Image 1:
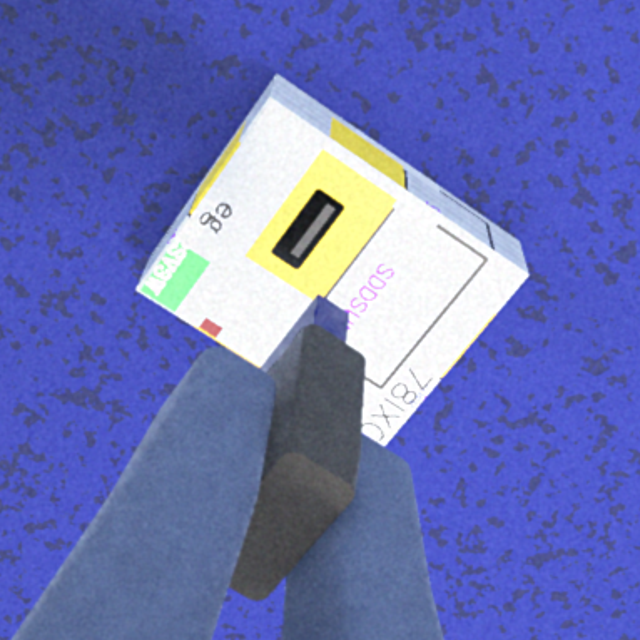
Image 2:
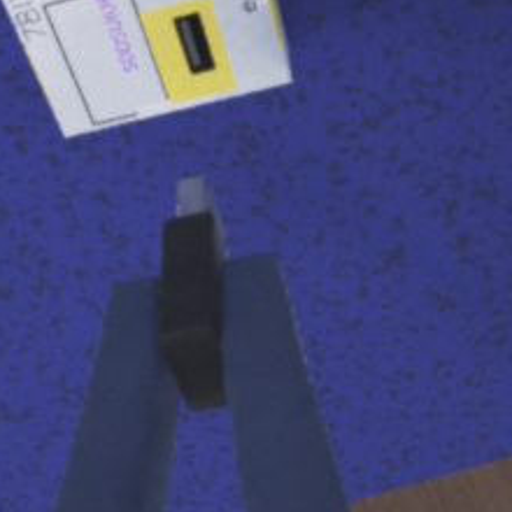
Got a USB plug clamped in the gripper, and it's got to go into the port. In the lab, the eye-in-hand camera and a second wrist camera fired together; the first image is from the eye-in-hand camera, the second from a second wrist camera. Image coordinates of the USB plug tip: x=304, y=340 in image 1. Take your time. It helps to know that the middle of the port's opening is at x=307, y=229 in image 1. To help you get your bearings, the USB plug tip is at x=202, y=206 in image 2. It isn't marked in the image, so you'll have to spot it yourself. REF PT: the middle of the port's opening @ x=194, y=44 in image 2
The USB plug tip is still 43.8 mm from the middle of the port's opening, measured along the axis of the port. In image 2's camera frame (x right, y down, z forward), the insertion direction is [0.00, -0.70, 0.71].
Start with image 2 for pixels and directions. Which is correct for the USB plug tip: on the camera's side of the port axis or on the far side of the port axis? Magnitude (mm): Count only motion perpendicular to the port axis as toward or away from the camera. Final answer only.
3.6 mm to the far side
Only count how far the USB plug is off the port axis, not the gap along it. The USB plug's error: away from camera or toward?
Away from the camera.
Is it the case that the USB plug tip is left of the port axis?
No
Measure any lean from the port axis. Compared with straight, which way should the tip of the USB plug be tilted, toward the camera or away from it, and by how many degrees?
Toward the camera, 2°
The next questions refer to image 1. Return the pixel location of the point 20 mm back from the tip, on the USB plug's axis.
x=289, y=432
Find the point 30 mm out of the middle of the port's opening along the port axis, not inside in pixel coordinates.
x=295, y=315
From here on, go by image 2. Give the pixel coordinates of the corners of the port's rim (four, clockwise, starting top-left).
x=171, y=18, x=199, y=10, x=217, y=69, x=190, y=76
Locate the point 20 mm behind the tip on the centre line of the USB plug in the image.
x=201, y=290
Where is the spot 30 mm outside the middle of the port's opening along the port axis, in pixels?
x=194, y=137
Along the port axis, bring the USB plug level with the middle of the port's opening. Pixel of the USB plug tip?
x=201, y=61
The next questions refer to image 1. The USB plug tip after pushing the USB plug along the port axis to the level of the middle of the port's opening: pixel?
x=320, y=208
